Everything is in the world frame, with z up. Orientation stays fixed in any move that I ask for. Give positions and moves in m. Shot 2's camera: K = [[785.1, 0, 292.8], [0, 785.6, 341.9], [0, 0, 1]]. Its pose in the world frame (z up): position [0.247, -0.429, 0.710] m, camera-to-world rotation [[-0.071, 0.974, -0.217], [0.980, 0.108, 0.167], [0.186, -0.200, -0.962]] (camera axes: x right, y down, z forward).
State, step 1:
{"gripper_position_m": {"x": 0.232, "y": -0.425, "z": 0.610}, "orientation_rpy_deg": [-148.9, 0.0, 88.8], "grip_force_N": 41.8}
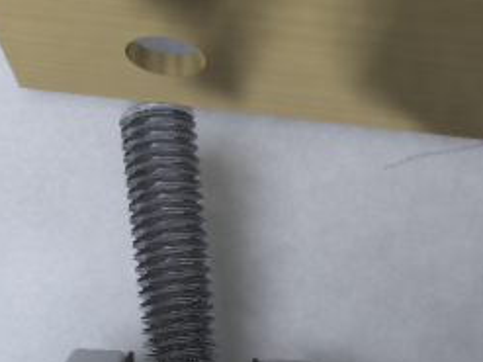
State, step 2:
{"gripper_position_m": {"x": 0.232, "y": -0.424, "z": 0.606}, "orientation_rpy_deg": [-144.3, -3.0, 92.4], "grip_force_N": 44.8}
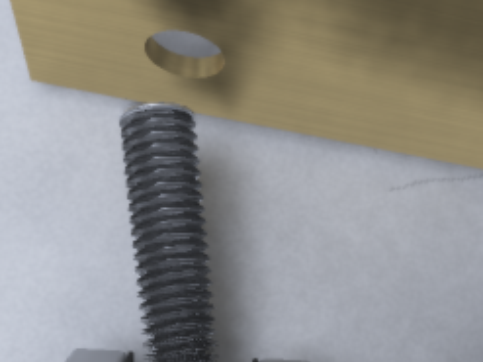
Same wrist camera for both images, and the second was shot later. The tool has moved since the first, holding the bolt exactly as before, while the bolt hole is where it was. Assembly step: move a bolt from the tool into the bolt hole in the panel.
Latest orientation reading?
[-144.3, -3.0, 92.4]
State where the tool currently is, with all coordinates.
{"x": 0.232, "y": -0.424, "z": 0.606}
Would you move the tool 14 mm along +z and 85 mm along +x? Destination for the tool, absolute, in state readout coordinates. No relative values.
{"x": 0.317, "y": -0.424, "z": 0.620}
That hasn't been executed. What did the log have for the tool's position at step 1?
{"x": 0.232, "y": -0.425, "z": 0.610}
